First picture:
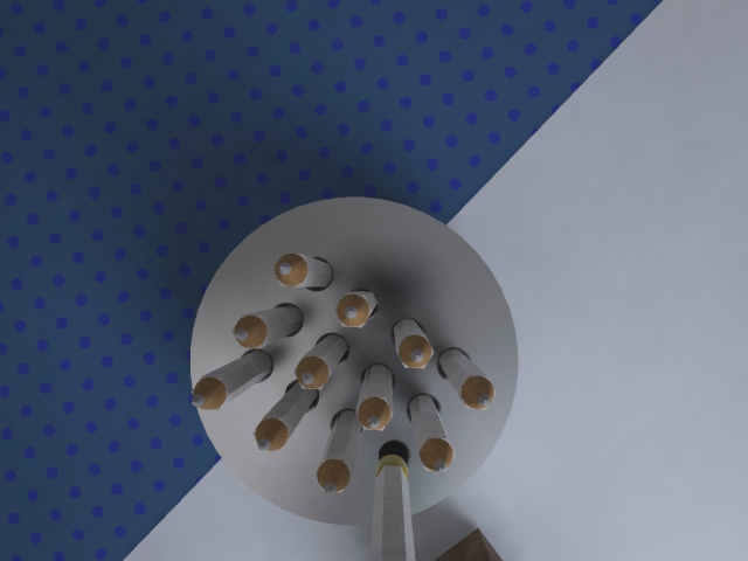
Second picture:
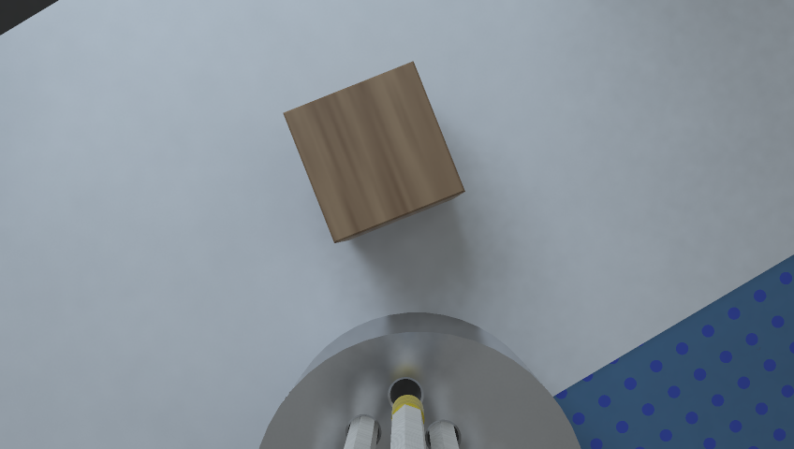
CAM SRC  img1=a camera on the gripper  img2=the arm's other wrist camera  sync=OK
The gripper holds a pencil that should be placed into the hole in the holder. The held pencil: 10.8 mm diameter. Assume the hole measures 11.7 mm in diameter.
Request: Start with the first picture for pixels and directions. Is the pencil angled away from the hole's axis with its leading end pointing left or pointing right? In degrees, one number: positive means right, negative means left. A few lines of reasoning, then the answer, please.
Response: Leading end at (391, 469)
50 mm back along its center line: (392, 524)
If it were straight, that would be at (393, 524)
The difference has a component of 0.8 px left
At about 3.7 px/mm, that's 0.8 / 3.7 = 0.2 mm
Its back end leans asin(0.2 / 50) = 0° that way
So: 0

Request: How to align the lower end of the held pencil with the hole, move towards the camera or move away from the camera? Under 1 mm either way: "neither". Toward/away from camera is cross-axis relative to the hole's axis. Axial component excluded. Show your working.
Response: The first picture: leading end at (391, 469), hole at (393, 456)
The second picture: leading end at (407, 409), hole at (405, 395)
Let g be the gap along the axis, d the offset away from the first picture's camera, and s the offset to the right in the first picture
s ≈ -0.8 mm
In the first picture it looks 4.2 mm out along the axis: 0.27 g + 0.96 d + 0.01 s = 4.2
In the second picture it looks 4.8 mm out along the axis: 0.26 g - 0.94 d - 0.23 s = 4.8
Solving: g = 16.7 mm, d = -0.3 mm
So: neither

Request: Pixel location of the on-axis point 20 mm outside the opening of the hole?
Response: (394, 472)

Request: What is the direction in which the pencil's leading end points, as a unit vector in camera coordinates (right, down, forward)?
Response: [0.02, 0.01, 1.00]

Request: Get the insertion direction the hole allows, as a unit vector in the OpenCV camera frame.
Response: [0.01, 0.01, 1.00]

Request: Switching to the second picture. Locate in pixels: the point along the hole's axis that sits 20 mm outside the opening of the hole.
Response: (405, 411)

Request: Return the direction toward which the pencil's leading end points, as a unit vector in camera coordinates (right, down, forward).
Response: [0.01, 0.00, 1.00]

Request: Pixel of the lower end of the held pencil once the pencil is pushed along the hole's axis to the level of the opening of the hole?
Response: (407, 396)

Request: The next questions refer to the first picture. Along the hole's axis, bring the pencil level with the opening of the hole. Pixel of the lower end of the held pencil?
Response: (391, 455)

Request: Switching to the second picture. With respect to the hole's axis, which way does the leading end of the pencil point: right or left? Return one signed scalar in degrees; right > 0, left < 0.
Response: 0
